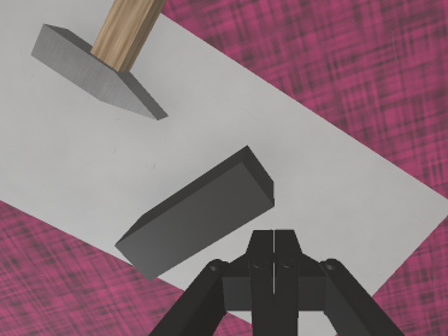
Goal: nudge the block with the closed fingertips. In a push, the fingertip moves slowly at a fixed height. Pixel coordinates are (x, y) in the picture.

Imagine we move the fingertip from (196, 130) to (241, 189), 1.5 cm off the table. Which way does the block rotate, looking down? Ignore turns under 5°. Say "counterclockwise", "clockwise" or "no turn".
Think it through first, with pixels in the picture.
In the picture, it goes mostly down.
The center of mass is at (199, 211). Projected to the push's height, it's at (202, 205).
The push's line passes right of the center of mass.
Pushing down, right of the center of mass, turns it clockwise.
Answer: clockwise
